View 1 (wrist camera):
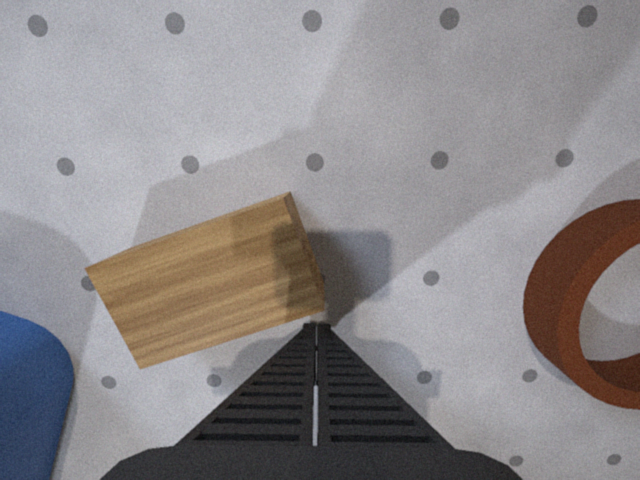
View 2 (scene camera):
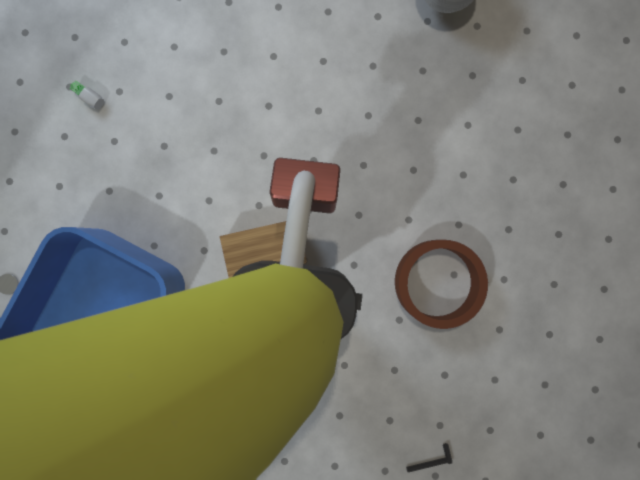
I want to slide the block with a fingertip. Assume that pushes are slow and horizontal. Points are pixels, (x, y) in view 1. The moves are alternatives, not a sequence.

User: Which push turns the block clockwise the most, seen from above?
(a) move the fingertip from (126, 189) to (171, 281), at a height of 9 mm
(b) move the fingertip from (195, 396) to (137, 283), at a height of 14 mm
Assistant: (b)
